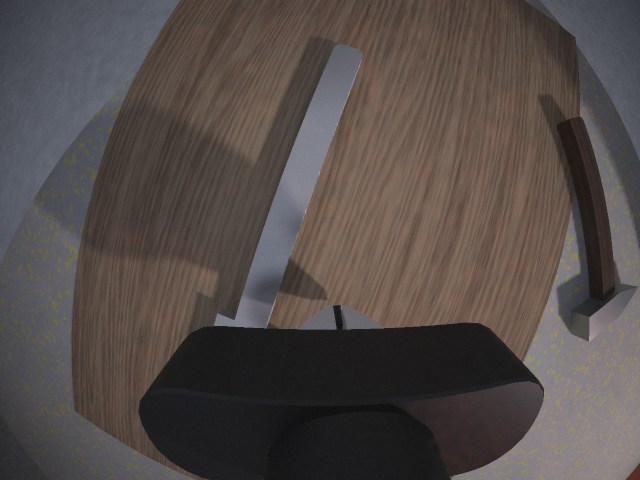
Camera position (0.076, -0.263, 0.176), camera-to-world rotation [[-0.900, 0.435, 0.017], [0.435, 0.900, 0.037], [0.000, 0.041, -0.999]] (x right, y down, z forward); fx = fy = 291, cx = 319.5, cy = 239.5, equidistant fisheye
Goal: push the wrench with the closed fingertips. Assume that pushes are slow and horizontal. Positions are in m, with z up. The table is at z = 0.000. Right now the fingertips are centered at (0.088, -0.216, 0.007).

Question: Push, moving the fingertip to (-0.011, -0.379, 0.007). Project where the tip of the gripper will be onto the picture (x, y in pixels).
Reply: (359, 25)

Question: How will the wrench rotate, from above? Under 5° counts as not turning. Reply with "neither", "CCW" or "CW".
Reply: neither

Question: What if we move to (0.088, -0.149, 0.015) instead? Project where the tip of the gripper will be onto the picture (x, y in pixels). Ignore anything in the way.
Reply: (380, 397)

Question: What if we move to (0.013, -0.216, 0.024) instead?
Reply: (455, 256)
